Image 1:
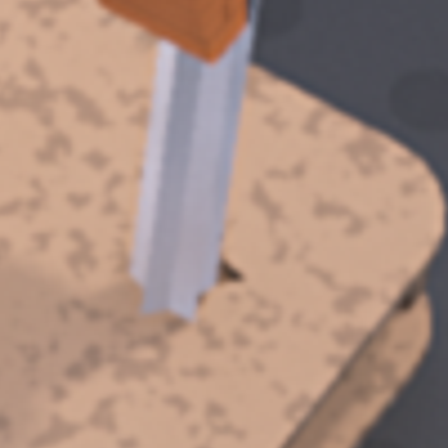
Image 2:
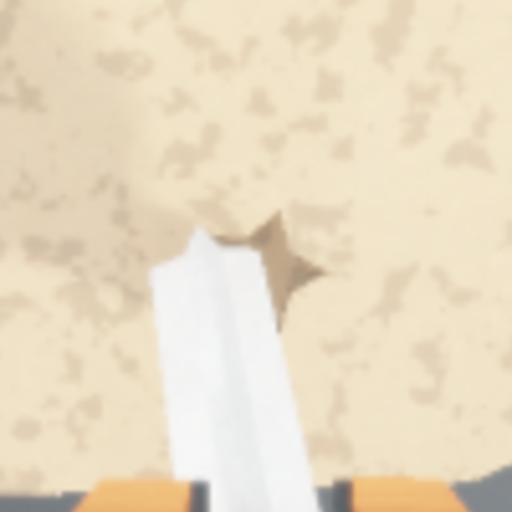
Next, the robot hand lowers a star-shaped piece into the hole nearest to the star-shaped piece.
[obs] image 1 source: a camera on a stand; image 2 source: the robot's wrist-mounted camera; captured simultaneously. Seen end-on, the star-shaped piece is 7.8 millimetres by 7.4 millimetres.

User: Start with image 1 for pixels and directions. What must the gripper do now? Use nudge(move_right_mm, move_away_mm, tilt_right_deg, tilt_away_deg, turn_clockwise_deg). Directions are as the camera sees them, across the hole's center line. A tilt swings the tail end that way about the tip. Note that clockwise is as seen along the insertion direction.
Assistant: nudge(1.8, 3.1, -3, -2, 27)
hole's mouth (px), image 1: (192, 265)
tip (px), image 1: (171, 290)
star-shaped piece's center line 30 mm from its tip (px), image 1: (201, 72)
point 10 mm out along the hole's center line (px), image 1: (197, 198)
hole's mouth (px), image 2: (258, 273)
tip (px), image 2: (207, 275)
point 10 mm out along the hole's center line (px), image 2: (262, 327)
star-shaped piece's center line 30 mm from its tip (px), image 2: (241, 469)
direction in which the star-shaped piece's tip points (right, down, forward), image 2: [-0.12, -0.36, 0.93]
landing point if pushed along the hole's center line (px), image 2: (207, 273)
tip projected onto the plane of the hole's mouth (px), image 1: (171, 292)
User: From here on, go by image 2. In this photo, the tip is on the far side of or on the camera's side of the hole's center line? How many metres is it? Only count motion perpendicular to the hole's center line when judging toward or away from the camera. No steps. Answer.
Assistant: camera's side, 0.0002 m
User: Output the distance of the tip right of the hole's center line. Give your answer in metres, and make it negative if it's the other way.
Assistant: -0.0036
